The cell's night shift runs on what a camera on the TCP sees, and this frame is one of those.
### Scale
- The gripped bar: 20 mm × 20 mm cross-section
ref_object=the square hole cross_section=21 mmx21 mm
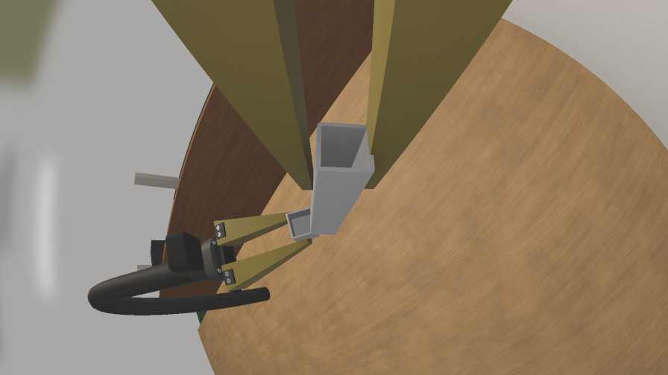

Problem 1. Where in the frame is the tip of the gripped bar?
(323, 221)
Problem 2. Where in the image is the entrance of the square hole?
(301, 222)
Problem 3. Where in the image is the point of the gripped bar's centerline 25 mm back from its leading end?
(325, 212)
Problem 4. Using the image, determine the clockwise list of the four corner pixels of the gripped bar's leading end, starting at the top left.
(310, 208), (336, 209), (336, 234), (309, 234)
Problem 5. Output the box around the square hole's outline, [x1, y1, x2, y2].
[287, 208, 316, 236]
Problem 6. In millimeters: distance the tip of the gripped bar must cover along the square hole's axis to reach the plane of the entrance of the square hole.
Hard to tell when looking along the axis: about 24 to 47 mm. A side view would settle it.
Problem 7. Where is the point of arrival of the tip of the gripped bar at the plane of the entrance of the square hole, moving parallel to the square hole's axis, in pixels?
(324, 228)
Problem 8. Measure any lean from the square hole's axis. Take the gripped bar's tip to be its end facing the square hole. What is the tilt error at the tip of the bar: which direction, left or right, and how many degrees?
Left, 6°
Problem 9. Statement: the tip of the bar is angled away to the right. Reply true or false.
false
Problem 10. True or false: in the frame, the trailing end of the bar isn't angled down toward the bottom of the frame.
True
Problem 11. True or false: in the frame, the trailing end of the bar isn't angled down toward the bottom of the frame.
True
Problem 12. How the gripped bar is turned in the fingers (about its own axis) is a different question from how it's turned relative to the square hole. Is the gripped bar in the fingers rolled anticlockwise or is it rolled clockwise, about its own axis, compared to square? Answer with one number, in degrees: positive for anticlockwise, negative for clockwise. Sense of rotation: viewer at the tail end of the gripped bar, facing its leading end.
0
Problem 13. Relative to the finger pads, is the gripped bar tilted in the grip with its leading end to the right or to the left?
left
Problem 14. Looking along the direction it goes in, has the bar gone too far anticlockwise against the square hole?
No
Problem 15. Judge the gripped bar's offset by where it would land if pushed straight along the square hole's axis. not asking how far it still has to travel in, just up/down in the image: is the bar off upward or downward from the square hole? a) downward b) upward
a
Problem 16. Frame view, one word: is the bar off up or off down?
down
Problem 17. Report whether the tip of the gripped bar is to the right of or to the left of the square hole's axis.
right
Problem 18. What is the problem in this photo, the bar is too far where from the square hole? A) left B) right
B
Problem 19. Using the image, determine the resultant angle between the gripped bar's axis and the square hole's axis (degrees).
6
